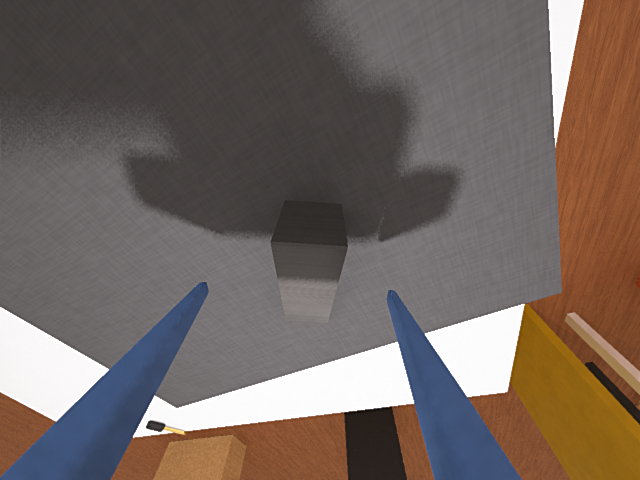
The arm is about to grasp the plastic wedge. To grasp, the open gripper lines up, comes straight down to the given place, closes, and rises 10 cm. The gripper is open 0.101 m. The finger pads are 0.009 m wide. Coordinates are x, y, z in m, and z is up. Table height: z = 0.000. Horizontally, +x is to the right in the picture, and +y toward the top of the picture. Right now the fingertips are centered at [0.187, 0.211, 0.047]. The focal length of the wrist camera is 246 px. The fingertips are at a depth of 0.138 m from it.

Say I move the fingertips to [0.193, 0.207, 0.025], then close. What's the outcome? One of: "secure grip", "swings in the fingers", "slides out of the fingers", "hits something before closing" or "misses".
secure grip

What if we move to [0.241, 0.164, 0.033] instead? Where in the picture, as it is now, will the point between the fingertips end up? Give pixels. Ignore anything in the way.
[378, 326]

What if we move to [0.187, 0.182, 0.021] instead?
[303, 295]
